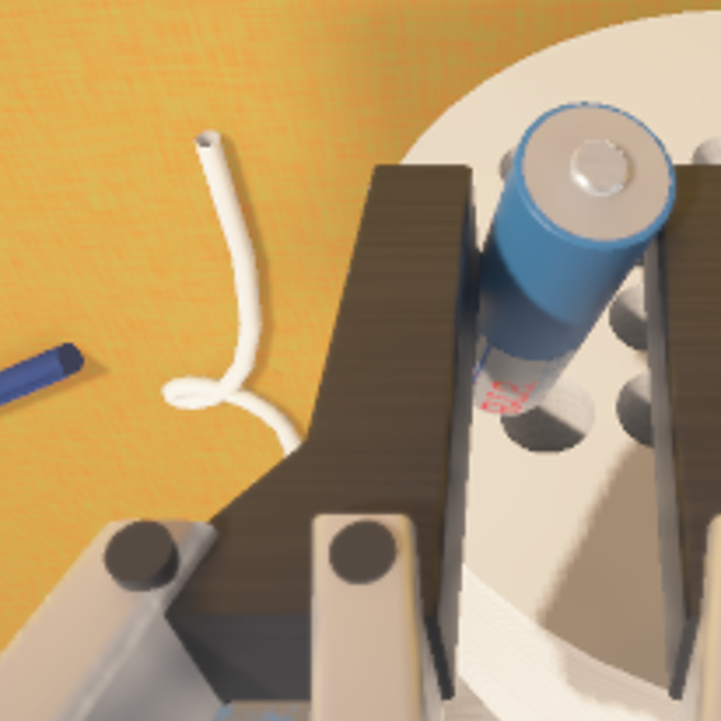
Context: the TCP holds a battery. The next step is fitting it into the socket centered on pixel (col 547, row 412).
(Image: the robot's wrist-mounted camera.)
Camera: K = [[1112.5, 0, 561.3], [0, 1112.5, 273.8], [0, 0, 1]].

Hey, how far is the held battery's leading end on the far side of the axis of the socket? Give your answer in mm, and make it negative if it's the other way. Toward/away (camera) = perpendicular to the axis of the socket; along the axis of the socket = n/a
-17
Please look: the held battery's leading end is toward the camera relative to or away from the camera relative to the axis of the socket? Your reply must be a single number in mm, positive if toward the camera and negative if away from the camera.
17
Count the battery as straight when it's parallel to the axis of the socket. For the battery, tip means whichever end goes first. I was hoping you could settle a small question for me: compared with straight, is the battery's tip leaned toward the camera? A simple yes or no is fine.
No
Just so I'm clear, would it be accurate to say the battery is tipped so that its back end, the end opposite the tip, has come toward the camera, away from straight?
Yes
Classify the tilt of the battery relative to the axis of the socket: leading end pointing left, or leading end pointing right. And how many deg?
Left, 11 degrees
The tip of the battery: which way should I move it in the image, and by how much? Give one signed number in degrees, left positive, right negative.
-11°
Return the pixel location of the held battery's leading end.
[502, 361]
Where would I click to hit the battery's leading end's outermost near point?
[500, 416]
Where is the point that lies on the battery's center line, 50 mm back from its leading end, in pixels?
[597, 171]
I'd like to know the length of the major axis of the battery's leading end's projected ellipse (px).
114 px
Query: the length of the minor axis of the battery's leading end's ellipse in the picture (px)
106 px
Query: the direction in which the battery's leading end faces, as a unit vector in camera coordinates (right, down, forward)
[-0.21, 0.39, 0.89]
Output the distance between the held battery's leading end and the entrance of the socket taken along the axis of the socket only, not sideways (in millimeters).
37 mm
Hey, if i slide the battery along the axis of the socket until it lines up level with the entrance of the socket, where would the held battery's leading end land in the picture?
[512, 507]
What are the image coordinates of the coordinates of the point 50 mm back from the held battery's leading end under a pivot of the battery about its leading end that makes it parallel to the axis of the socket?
[479, 39]
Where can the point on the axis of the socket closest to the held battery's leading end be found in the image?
[544, 259]
